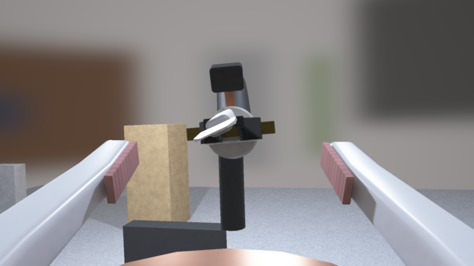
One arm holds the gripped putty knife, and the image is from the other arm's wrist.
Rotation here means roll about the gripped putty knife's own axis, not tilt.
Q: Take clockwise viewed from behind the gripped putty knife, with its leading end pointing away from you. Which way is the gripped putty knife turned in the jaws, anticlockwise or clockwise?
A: clockwise
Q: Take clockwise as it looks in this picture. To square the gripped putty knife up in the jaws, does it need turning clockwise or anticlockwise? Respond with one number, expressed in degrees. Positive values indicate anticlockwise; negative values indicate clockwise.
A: -20
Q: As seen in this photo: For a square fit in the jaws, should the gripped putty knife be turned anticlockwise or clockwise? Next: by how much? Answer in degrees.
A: clockwise, 20°
